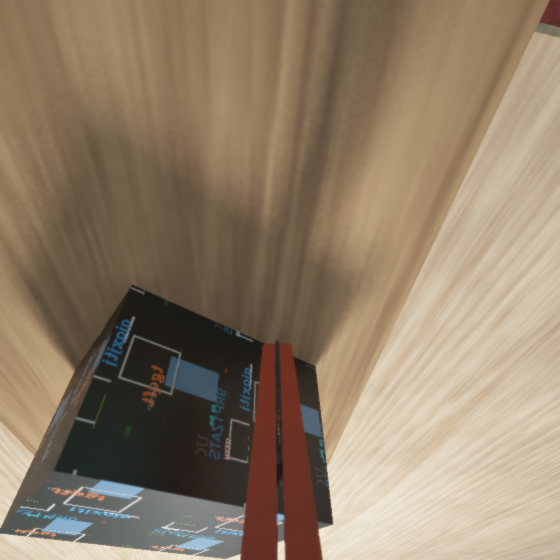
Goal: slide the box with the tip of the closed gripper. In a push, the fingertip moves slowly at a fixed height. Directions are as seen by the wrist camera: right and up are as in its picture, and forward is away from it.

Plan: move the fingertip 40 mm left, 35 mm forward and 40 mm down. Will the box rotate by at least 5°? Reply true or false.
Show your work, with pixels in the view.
The push goes from (277, 355) to (191, 424).
In the view, it goes mostly left.
The center of mass is at (183, 435). Projected to the push's height, it's at (184, 429).
The push's line passes through the center of mass.
Pushing left, through the center of mass, slides it with almost no turn.
Answer: false

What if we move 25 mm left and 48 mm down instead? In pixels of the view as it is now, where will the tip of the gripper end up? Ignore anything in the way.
(208, 487)

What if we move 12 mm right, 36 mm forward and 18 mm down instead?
(304, 377)

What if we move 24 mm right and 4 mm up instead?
(345, 343)

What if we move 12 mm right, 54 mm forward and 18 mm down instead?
(302, 368)
